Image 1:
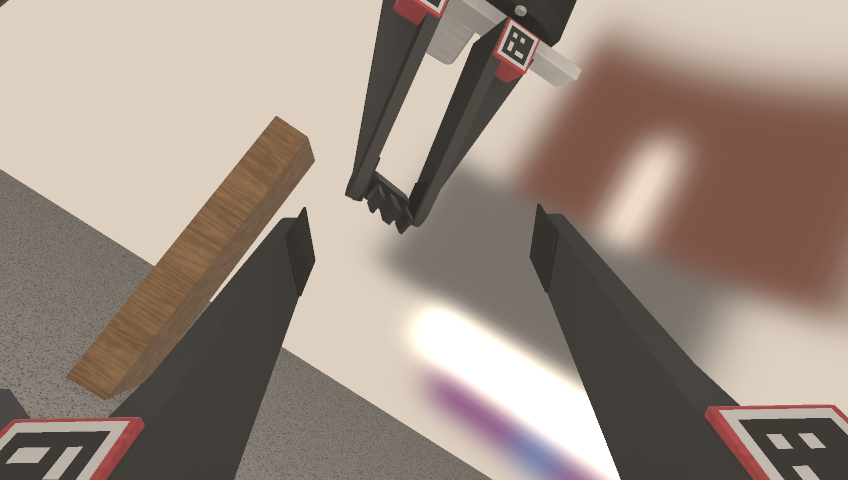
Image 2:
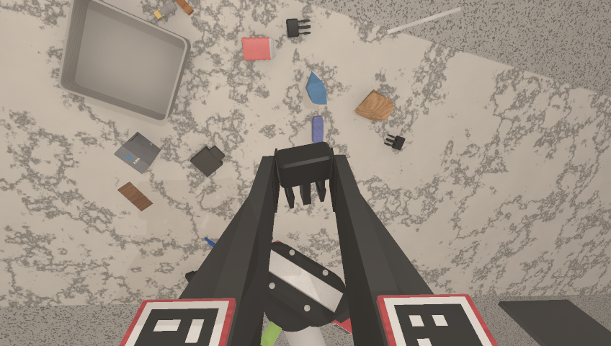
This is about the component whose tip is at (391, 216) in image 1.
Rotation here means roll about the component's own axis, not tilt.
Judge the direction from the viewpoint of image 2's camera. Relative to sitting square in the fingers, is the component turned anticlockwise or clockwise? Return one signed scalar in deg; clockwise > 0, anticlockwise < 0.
-13.1

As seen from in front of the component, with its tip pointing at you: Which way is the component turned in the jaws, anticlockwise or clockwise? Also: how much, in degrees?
13.1° clockwise

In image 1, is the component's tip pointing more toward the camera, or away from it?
Toward

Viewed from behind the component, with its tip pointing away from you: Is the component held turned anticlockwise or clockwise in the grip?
Anticlockwise
